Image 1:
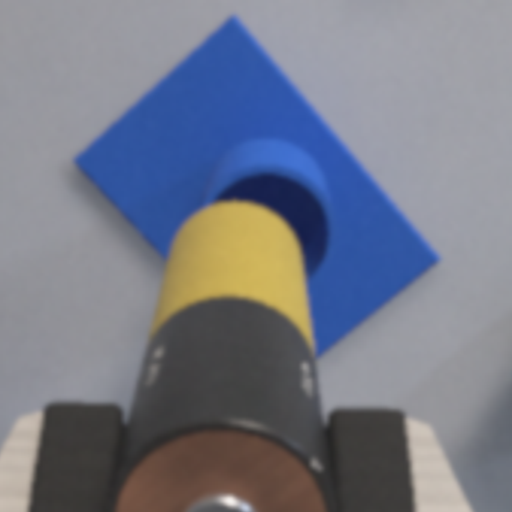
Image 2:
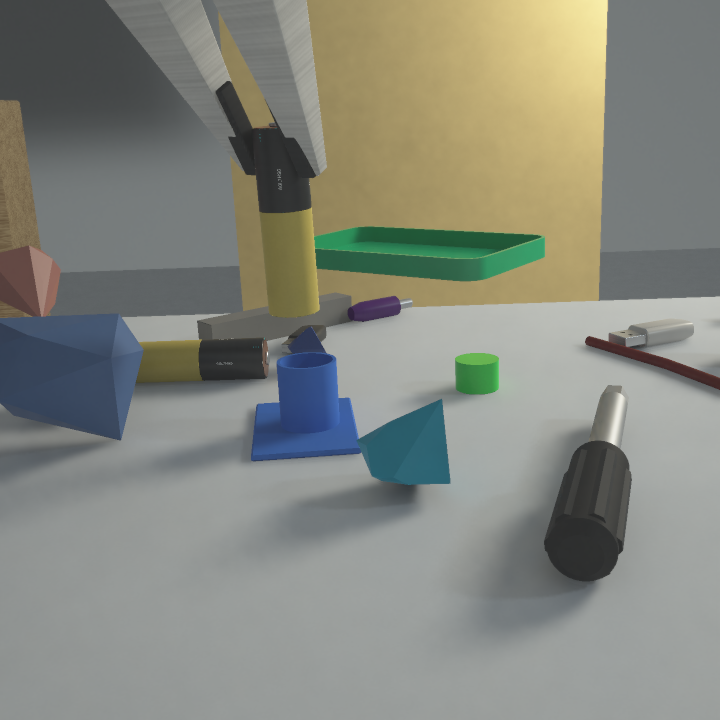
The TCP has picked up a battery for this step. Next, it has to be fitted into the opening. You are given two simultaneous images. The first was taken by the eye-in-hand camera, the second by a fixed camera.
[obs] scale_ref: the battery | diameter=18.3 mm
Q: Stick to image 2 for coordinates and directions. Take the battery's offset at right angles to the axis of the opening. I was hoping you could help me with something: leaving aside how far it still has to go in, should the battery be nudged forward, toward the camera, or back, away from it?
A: forward

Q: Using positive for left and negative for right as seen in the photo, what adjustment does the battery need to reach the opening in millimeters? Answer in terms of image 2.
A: -3 mm

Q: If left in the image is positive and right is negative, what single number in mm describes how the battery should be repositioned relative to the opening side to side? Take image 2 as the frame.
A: -3 mm

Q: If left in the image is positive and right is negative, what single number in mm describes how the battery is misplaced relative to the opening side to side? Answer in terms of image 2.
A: +3 mm

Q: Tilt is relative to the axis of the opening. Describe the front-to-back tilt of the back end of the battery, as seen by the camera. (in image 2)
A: Leaning toward the camera

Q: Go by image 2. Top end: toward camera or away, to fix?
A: away
